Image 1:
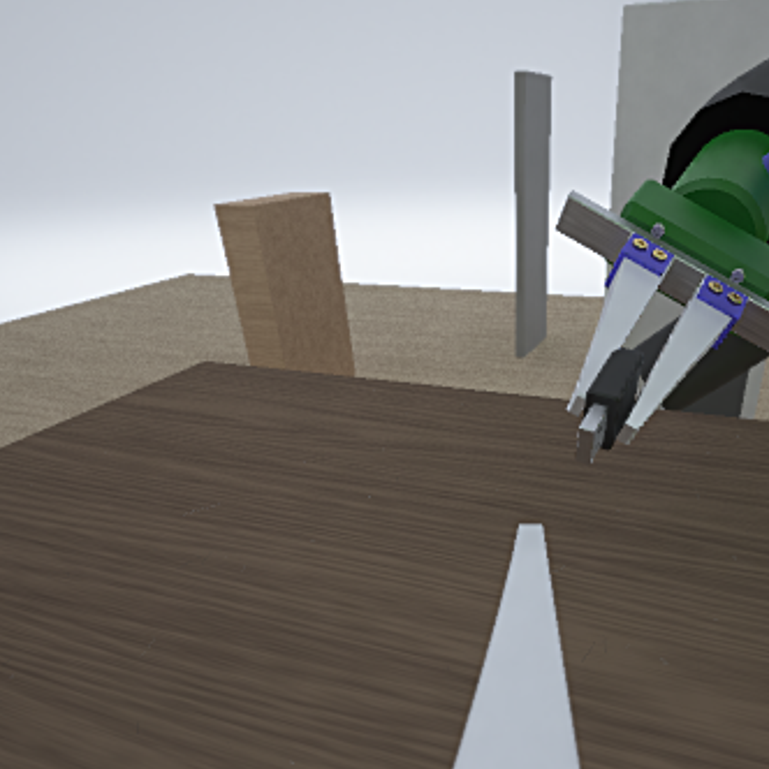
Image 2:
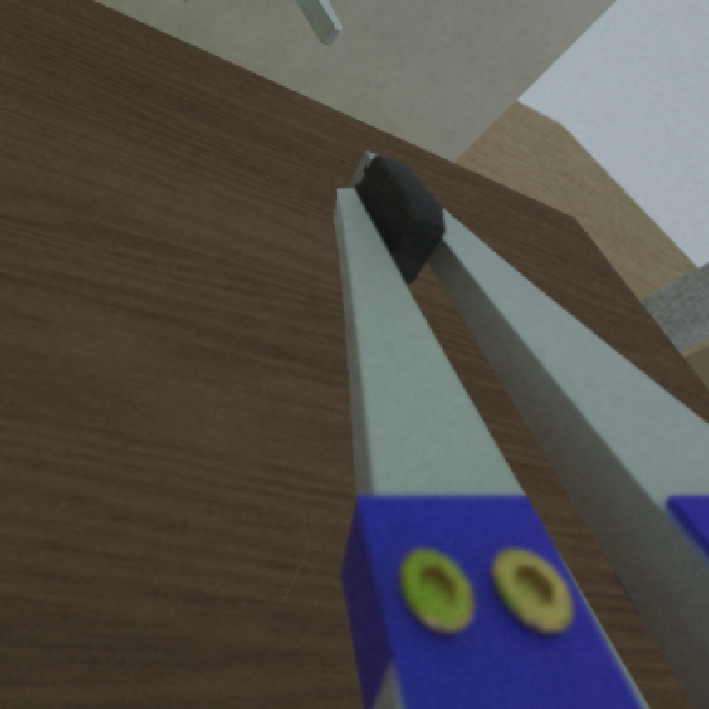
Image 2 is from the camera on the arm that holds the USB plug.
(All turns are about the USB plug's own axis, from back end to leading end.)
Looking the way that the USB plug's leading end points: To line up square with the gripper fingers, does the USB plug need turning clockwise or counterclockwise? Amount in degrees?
Counterclockwise, 19 degrees
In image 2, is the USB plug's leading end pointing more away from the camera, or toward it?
Away
